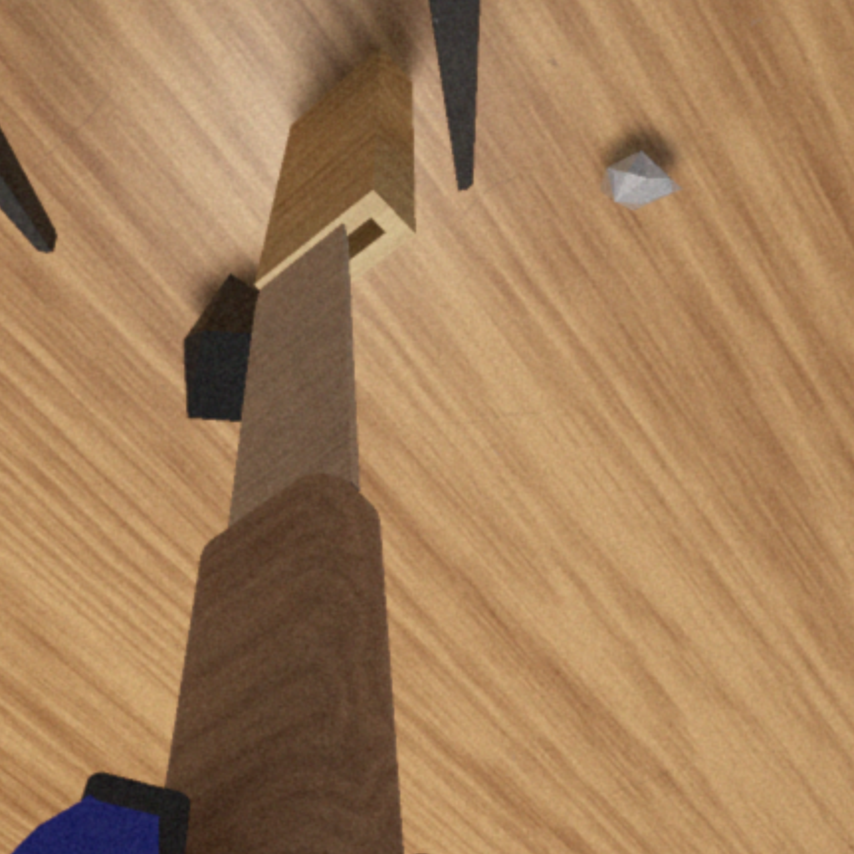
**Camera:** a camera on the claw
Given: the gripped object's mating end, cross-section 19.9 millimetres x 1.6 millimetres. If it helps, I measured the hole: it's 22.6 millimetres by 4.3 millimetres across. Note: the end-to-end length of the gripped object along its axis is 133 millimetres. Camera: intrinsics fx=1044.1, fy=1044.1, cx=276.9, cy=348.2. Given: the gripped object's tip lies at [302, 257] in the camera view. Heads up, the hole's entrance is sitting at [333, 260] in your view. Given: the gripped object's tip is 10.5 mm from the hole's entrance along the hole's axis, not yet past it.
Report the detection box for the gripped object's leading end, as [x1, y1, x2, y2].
[260, 222, 345, 291]

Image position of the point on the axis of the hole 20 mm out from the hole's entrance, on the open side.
[326, 317]

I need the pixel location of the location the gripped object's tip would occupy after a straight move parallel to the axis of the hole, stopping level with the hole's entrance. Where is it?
[306, 229]

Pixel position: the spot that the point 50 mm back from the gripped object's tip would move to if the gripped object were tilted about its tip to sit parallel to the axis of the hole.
[273, 436]

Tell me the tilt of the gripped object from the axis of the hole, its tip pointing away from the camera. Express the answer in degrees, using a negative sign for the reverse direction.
5.0

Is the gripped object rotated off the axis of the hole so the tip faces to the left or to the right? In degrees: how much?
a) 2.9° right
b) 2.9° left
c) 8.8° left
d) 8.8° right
b

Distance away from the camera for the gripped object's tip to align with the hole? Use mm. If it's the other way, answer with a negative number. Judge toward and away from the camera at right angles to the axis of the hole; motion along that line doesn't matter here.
5.7

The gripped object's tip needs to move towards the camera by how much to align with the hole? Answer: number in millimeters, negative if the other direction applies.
-5.7

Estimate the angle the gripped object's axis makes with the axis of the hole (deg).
5.7°
